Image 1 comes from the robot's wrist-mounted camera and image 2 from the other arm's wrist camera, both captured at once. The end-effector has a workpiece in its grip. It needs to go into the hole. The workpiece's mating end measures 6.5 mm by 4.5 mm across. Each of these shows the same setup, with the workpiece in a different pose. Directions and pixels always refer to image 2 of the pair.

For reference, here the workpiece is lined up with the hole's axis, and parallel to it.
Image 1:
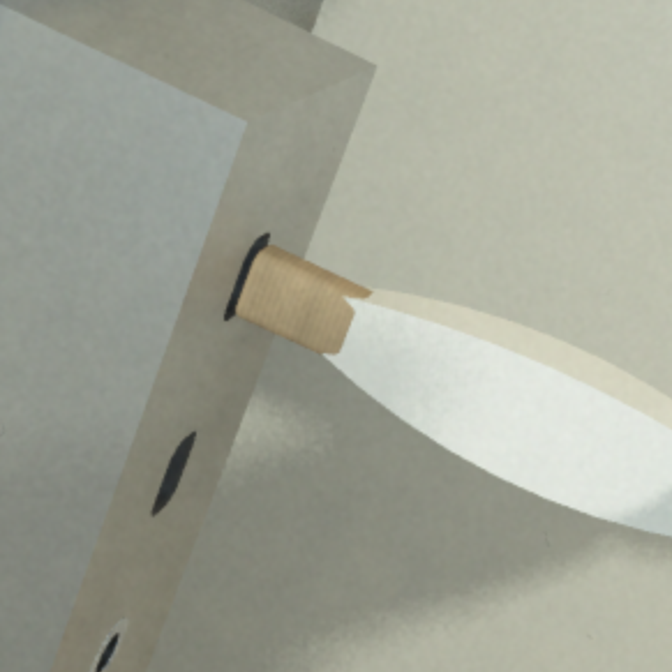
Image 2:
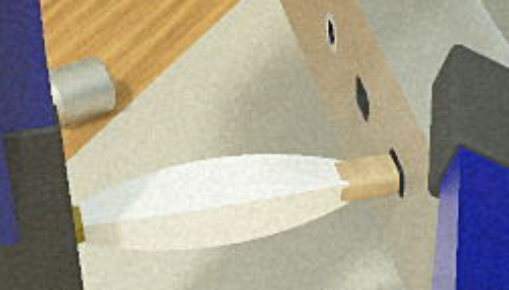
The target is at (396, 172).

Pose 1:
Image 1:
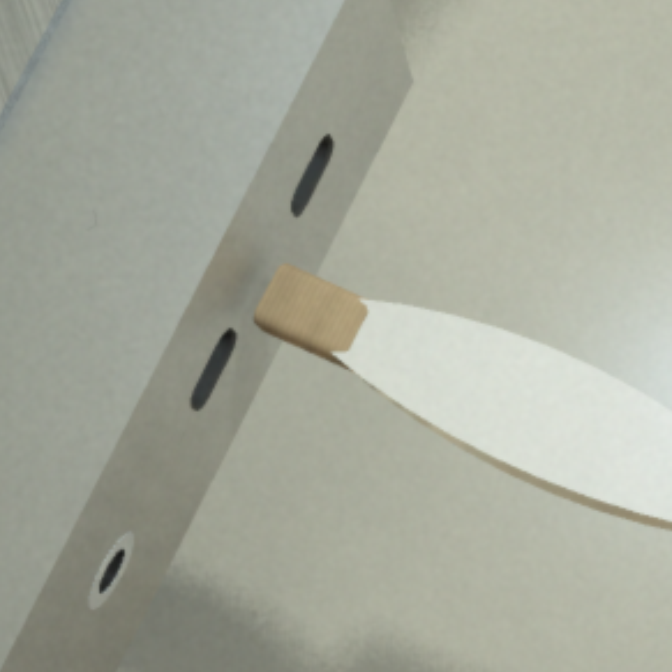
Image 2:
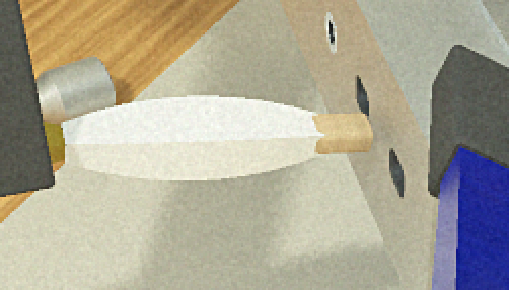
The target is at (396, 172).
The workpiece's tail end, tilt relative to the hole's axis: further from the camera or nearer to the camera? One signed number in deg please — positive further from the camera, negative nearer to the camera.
-5
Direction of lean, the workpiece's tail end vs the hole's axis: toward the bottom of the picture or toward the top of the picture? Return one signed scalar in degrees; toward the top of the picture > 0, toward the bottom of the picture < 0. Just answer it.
6
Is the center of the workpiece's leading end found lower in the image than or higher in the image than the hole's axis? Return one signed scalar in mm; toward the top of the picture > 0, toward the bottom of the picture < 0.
7
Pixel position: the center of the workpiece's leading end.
(366, 132)

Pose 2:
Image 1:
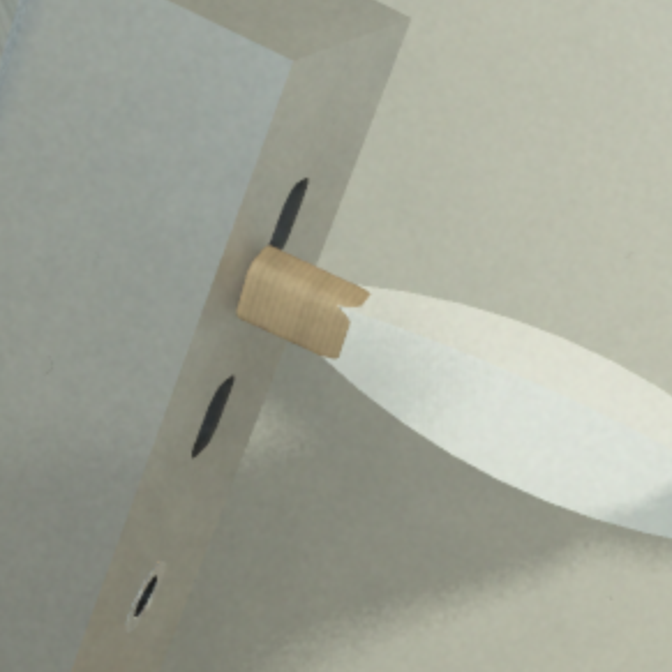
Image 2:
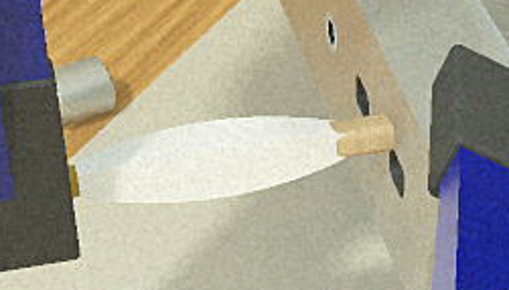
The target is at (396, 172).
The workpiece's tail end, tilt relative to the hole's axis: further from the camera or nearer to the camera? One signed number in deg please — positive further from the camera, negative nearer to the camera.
0
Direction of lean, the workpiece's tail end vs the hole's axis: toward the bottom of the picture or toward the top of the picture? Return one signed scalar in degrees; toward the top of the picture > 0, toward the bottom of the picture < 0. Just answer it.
0
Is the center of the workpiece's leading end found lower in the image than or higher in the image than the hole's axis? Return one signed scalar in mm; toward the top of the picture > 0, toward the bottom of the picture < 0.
7
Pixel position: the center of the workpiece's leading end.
(388, 131)

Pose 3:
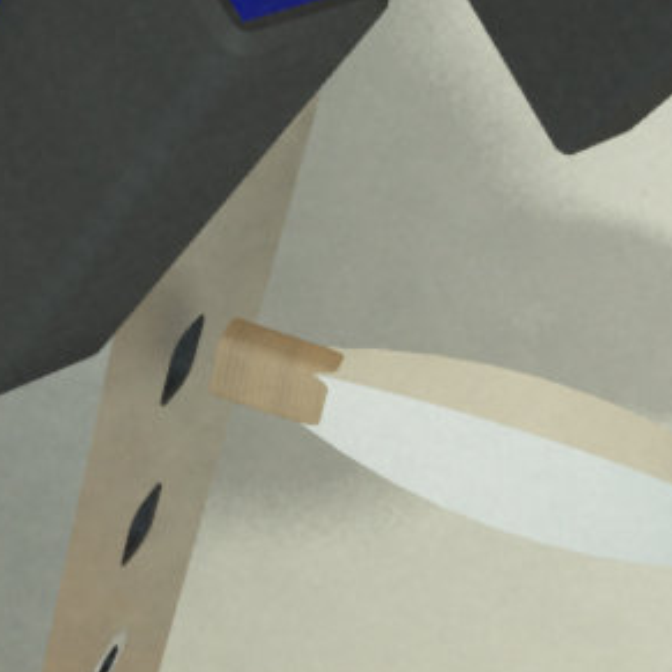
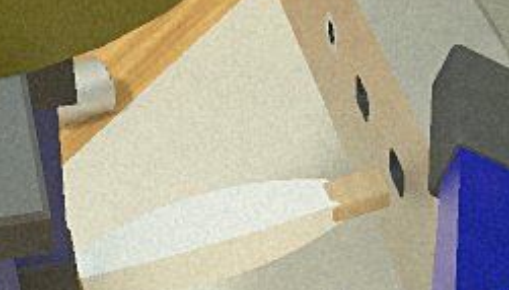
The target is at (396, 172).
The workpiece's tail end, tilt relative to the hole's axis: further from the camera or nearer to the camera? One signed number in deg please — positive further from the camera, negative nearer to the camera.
2
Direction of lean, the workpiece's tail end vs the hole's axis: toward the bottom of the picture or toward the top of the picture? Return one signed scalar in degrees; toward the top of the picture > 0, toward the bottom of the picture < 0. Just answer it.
-7
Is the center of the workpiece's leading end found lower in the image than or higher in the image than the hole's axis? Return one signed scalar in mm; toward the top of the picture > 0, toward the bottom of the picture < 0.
-2
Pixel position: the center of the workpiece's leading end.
(383, 186)

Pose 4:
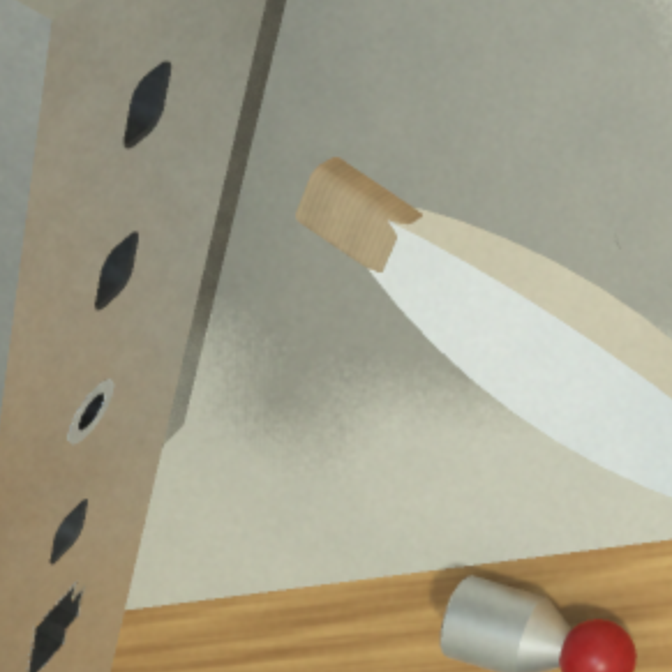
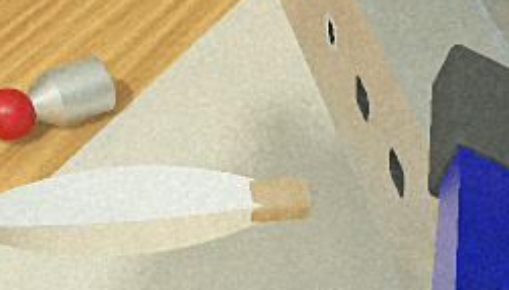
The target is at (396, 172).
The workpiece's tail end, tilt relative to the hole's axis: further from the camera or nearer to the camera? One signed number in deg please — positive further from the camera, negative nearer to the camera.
-3
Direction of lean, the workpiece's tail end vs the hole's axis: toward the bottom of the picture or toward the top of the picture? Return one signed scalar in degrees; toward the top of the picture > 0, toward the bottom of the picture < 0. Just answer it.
5
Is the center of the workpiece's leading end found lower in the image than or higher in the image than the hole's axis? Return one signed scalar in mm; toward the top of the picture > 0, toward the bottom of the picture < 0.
-2
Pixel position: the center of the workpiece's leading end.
(305, 197)

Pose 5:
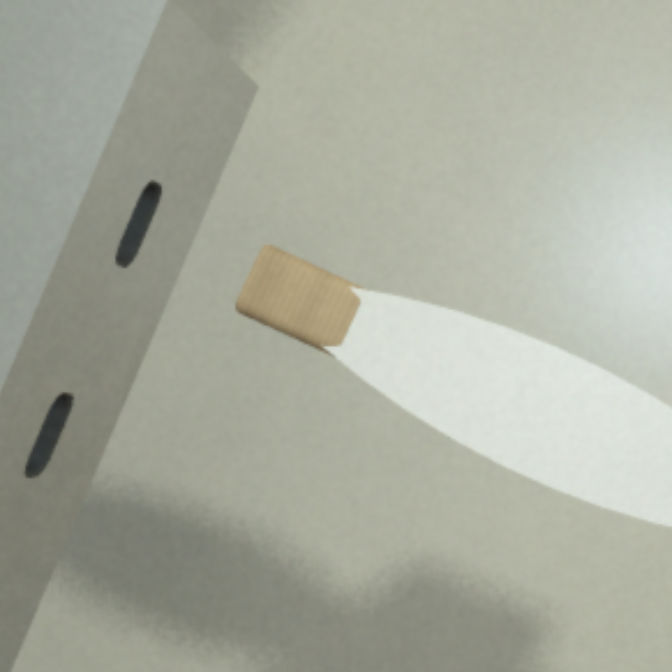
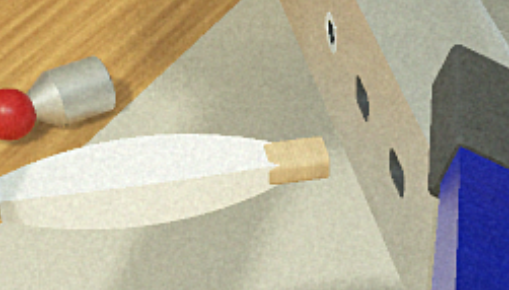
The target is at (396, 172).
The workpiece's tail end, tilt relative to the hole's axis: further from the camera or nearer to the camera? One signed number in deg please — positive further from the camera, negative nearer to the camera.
2
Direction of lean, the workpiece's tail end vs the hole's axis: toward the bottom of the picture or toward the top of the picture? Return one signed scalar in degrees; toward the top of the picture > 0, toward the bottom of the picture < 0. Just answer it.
1
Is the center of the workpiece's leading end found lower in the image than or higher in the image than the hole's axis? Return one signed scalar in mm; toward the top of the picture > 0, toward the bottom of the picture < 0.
4
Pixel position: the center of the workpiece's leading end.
(325, 156)
